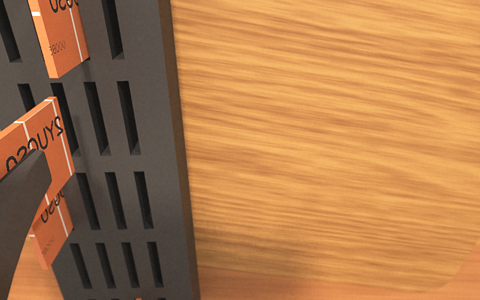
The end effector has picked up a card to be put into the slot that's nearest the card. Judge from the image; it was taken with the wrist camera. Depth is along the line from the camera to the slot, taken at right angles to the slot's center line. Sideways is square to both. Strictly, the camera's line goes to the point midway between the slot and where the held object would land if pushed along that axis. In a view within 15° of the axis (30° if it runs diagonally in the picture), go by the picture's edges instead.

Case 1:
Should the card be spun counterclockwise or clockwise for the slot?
Counterclockwise
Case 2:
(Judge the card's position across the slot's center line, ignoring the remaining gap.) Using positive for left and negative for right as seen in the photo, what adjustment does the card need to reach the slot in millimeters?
+2.0 mm
